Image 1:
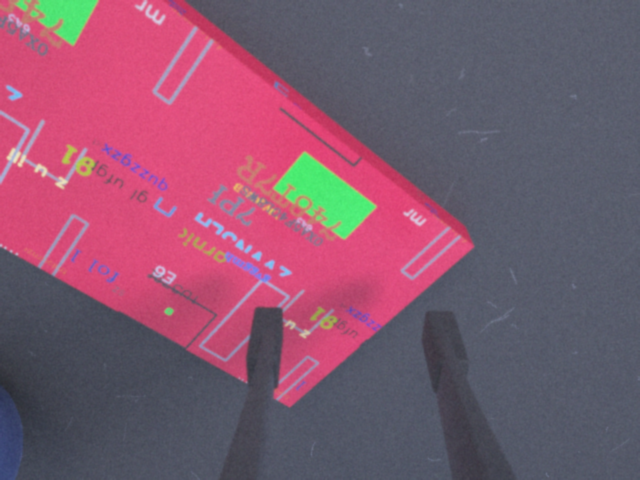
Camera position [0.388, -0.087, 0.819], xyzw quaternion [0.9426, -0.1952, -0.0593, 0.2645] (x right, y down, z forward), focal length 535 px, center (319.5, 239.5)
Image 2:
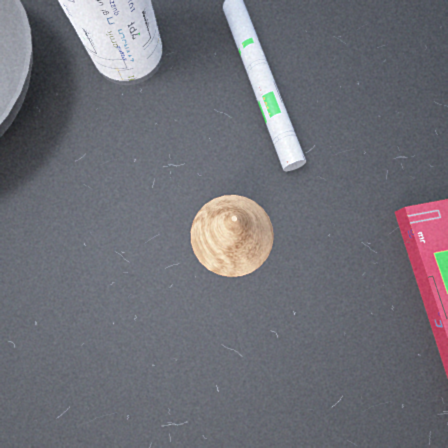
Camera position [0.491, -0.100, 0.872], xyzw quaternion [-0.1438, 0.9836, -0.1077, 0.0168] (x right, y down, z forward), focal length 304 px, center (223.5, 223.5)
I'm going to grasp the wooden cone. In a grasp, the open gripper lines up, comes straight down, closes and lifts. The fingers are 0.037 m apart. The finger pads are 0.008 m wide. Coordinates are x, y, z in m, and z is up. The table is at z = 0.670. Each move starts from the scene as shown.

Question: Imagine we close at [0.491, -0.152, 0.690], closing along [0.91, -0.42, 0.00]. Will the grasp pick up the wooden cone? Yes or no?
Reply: No

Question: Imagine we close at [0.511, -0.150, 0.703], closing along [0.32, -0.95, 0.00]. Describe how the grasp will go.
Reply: A finger hits the wooden cone on the way in.
